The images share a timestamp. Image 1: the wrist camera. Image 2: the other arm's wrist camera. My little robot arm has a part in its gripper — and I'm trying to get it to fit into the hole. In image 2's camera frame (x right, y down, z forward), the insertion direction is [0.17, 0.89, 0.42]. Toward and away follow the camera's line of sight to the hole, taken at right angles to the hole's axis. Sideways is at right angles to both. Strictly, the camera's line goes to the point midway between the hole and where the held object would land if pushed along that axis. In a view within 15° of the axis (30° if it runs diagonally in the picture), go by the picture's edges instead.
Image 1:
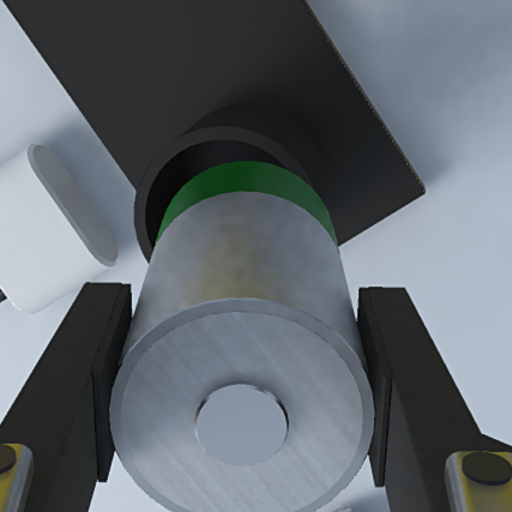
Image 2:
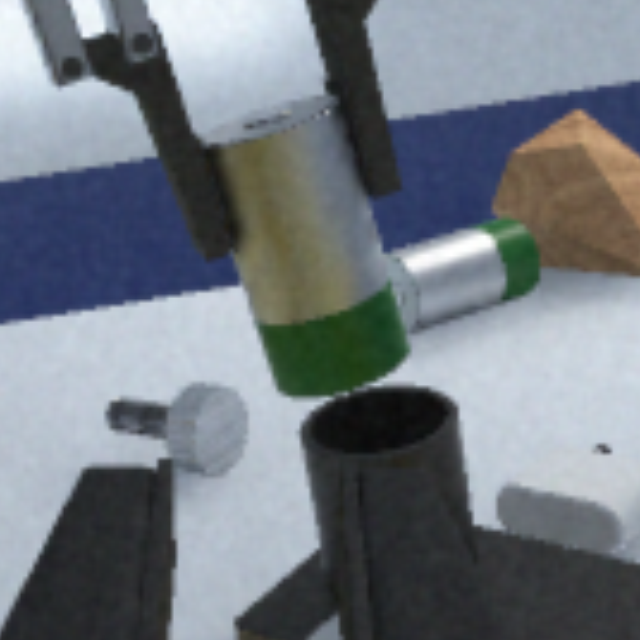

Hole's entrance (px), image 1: x=224, y=220
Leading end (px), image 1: x=247, y=245
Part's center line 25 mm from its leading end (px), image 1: x=245, y=300
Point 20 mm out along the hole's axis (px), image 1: x=210, y=246
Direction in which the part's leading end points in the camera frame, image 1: [0.01, -0.35, 0.94]
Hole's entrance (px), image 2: x=378, y=419
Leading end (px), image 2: x=342, y=367
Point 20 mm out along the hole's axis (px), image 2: x=366, y=344
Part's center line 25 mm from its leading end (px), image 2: x=313, y=270
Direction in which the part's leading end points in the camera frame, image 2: [0.29, 0.89, 0.35]
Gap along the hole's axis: 15.5 mm
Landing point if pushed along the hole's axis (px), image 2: x=352, y=425
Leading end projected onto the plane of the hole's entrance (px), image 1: x=255, y=224

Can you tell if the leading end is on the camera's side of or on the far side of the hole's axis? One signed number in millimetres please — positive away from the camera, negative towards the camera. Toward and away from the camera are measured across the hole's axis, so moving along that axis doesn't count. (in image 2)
-1.1

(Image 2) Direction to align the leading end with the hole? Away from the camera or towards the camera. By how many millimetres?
1.1 mm away

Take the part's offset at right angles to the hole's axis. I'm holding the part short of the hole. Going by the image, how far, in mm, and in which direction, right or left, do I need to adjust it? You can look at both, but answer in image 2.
6.3 mm, right

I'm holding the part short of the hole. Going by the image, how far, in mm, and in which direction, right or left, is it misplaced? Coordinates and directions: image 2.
6.3 mm, left

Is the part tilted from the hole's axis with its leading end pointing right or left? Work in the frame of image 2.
Right

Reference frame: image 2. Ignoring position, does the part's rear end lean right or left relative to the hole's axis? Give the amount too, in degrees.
7 degrees left

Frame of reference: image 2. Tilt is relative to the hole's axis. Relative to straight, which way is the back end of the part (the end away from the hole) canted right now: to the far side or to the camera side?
Far side

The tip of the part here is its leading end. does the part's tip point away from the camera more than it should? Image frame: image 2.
no
